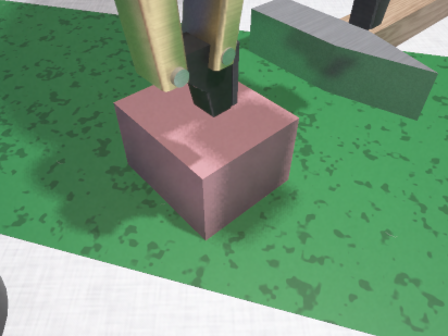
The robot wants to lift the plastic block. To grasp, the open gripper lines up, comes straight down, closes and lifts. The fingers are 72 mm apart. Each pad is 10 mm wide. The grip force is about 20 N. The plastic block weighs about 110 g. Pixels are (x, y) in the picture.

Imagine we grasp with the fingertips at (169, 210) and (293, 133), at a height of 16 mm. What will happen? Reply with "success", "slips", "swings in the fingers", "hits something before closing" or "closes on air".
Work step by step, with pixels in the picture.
Way in: clear.
The fingers overlap it by 21 mm from their tips.
Width at the pads: 51 mm
Once gripped, the pads press on it head-on.
Weight: about 110 g
Center of mass: (205, 143), 20 mm horizontally from the middle of where it's gripped
The pads can hold that.
Answer: success
